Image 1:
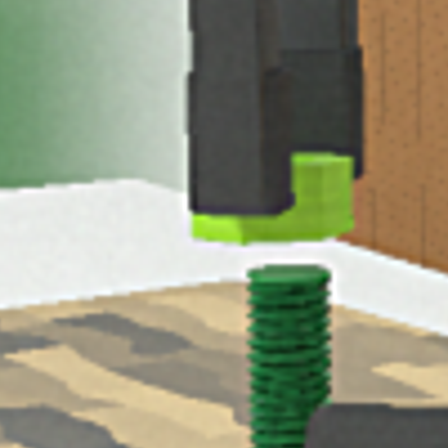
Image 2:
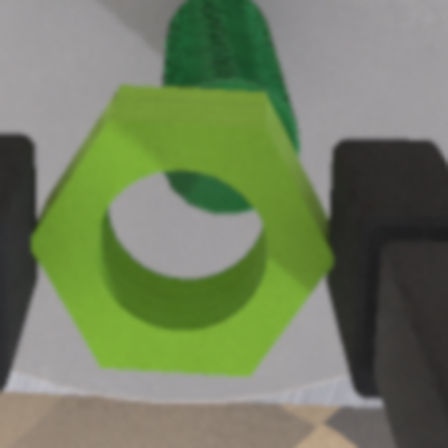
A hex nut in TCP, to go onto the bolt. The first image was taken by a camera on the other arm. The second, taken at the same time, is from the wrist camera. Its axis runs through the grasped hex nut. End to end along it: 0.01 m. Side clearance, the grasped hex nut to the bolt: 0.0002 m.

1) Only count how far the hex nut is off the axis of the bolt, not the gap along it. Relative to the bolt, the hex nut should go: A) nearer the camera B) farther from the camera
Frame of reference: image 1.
A
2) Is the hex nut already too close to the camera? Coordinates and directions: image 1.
No
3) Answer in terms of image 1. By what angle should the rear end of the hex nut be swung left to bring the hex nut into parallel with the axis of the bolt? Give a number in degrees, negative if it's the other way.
0
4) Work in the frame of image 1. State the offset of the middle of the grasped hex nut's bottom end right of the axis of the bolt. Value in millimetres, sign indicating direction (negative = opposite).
-2.1
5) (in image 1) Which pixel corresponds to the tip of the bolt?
(288, 270)
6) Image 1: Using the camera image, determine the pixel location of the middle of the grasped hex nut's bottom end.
(272, 235)
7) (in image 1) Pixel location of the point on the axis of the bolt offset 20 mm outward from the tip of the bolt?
(286, 122)
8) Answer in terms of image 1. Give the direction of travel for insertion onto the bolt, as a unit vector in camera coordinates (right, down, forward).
[0.05, 0.97, 0.24]
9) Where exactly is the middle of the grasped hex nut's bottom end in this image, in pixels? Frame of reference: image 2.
(186, 205)
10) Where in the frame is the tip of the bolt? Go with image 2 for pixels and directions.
(229, 149)
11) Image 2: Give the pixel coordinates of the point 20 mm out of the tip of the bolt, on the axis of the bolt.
(237, 230)
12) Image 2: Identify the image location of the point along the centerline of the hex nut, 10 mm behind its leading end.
(181, 251)
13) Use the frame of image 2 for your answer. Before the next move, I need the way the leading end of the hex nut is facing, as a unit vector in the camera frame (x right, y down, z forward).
[0.03, -0.30, 0.95]
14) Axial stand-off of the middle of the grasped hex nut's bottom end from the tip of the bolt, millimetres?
4.1 mm
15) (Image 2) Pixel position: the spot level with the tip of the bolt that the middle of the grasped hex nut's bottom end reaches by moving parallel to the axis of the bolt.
(187, 189)
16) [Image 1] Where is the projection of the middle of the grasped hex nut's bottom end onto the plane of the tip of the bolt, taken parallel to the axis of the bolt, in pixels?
(272, 265)
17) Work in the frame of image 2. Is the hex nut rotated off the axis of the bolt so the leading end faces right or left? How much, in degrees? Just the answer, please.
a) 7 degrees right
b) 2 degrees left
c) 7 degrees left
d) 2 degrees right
d
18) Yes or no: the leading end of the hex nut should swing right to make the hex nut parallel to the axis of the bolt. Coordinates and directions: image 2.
no
